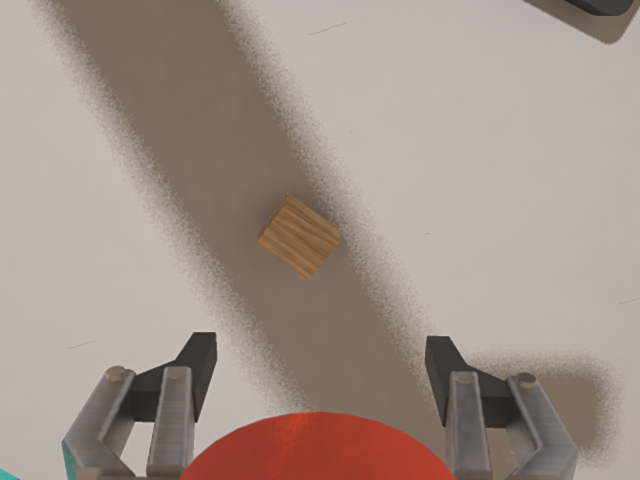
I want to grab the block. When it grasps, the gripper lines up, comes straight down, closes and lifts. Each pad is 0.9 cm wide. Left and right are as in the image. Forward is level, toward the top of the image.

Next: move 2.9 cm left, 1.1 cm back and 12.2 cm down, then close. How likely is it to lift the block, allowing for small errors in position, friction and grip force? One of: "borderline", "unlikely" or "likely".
unlikely
